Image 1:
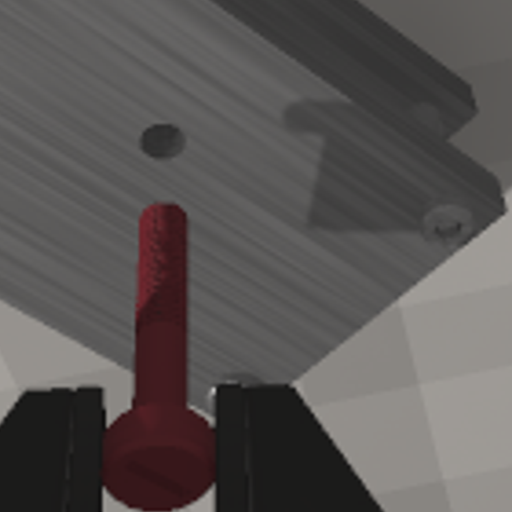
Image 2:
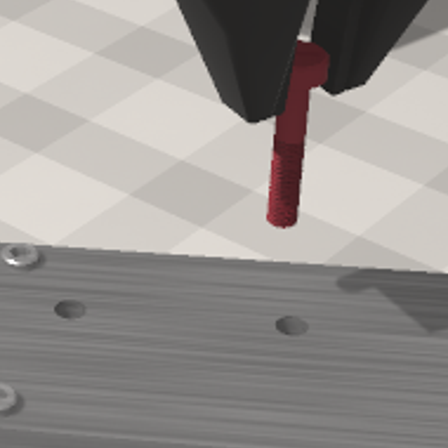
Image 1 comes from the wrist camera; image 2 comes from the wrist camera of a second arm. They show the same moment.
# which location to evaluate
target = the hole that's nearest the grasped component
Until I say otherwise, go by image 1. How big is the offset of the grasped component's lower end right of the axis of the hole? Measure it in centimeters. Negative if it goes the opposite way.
0.02
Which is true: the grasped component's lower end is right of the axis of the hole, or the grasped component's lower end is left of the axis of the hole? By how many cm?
0.02 cm right
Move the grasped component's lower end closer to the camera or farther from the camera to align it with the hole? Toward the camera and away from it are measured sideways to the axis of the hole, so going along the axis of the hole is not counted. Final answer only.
farther
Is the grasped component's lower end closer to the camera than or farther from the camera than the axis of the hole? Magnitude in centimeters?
0.49 cm closer
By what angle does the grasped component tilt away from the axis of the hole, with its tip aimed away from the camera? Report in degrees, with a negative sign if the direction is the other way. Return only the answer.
0
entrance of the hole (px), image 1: [162, 141]
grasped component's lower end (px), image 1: [164, 218]
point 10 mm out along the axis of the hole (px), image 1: [161, 202]
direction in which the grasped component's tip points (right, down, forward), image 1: [-0.07, -0.50, 0.86]
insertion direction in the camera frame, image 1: [-0.07, -0.50, 0.86]
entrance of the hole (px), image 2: [291, 326]
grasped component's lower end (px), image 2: [281, 220]
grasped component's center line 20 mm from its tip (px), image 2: [292, 112]
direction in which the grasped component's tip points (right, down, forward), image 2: [0.03, 0.86, 0.51]
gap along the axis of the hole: 1.78 cm
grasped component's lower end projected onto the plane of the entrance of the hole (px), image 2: [273, 310]
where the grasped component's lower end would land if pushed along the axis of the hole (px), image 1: [165, 108]
